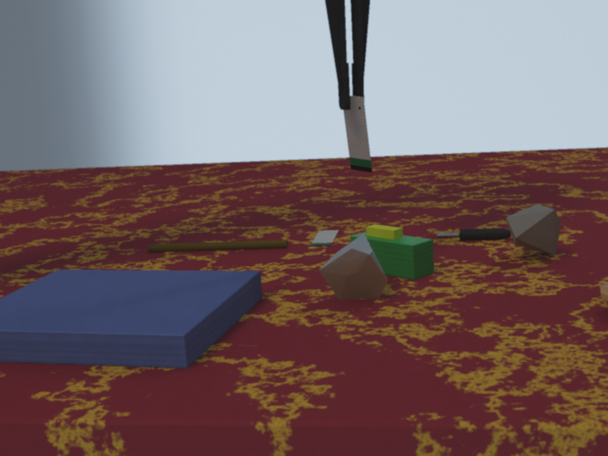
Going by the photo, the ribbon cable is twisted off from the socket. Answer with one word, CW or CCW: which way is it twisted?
CCW
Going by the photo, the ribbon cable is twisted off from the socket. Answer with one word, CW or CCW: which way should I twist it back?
CW
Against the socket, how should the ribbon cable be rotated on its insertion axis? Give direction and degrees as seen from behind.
Clockwise 15°
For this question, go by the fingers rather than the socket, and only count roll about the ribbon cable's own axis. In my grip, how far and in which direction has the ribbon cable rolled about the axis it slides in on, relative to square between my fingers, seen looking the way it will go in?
34° counterclockwise
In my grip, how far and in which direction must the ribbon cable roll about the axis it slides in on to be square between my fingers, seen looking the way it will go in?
34° clockwise
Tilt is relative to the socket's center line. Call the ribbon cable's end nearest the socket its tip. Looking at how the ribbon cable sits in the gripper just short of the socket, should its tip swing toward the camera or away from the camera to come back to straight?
Its tip should swing 21° toward the camera.
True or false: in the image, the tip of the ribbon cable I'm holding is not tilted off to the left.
True
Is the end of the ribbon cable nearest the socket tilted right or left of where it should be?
right
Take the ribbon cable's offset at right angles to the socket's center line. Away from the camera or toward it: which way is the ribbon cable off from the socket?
away
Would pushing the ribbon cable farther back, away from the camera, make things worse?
Yes
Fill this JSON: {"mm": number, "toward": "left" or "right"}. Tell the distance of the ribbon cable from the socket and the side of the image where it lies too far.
{"mm": 14.0, "toward": "left"}
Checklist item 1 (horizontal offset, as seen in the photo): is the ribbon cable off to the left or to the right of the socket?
Left
